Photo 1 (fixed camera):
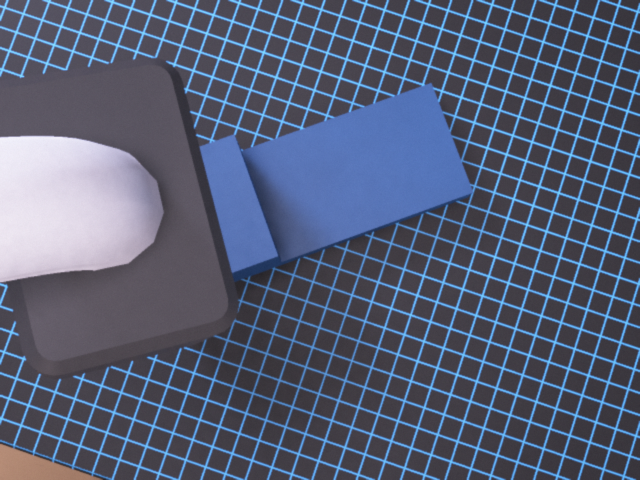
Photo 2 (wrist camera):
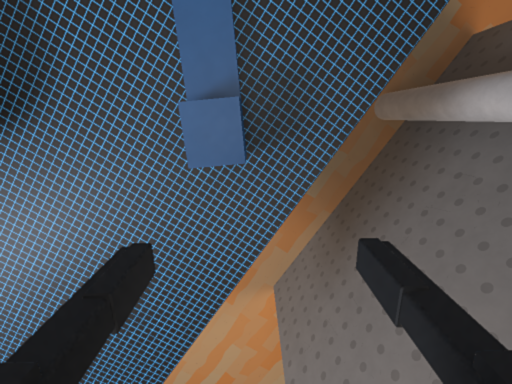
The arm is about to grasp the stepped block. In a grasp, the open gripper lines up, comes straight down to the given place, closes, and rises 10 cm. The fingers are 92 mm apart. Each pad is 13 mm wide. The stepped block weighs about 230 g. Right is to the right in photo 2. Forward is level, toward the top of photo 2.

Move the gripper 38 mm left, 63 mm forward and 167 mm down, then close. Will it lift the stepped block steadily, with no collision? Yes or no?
Yes
